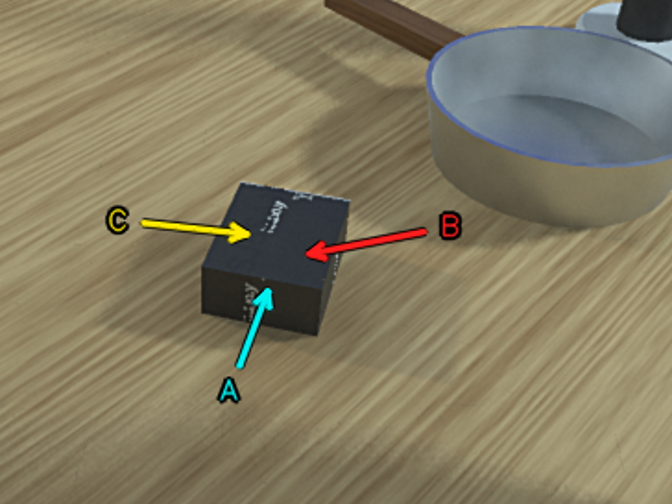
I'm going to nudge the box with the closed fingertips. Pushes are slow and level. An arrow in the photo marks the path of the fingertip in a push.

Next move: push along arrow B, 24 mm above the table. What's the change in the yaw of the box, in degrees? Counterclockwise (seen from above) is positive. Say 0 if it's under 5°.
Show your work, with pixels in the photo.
The push goes from (424, 231) to (309, 253).
In the photo, it goes mostly left.
The center of mass is at (277, 255). Projected to the push's height, it's at (278, 241).
The push's line passes below the center of mass.
Pushing left, below the center of mass, turns it clockwise.
Answer: -19
